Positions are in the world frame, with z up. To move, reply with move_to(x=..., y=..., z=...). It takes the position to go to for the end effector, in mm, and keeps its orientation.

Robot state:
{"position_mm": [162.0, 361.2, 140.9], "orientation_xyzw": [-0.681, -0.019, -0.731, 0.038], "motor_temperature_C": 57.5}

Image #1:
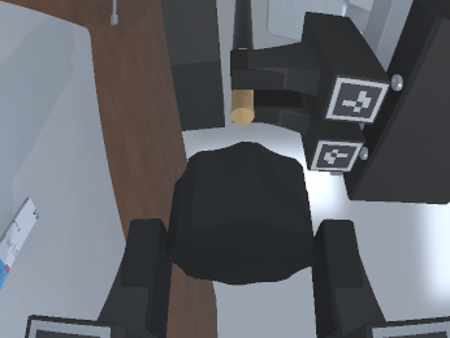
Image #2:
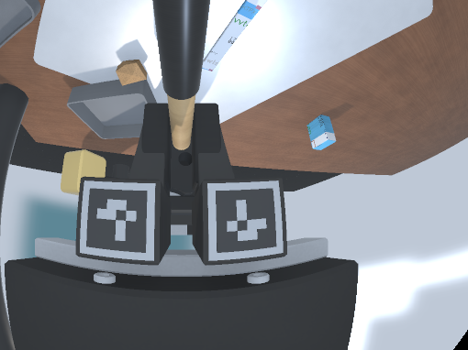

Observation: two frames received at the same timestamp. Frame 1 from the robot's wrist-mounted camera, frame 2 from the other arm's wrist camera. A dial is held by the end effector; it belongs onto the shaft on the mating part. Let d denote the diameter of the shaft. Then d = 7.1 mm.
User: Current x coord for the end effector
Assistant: 162.0 mm
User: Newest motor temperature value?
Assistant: 57.5 C
